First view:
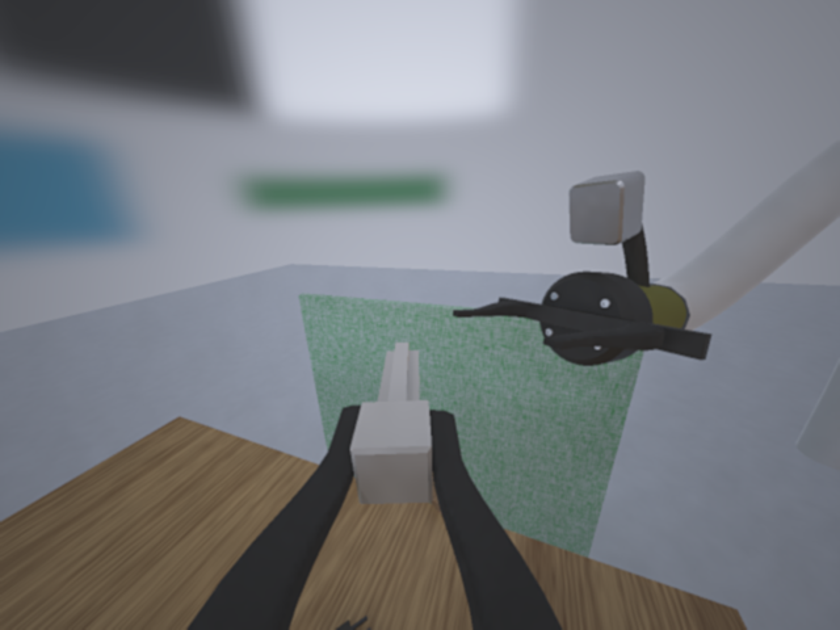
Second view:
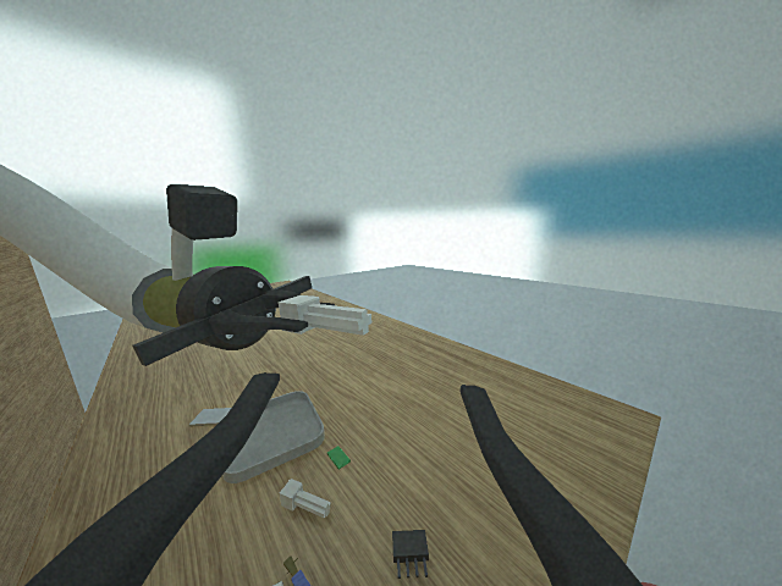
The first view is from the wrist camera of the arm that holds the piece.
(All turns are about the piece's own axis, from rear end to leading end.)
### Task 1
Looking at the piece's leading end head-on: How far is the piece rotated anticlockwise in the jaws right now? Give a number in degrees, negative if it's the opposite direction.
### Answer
-7
